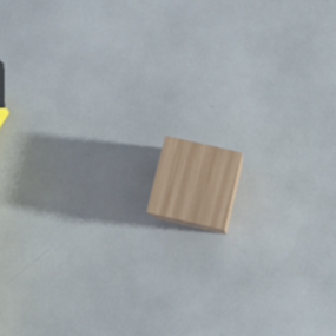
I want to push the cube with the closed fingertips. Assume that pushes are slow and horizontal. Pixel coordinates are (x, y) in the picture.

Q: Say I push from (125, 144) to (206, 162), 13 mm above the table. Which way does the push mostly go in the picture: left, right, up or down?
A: right

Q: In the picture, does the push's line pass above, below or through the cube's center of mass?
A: Above it

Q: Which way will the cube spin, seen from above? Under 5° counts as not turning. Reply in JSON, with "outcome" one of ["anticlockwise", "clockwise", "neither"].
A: {"outcome": "clockwise"}
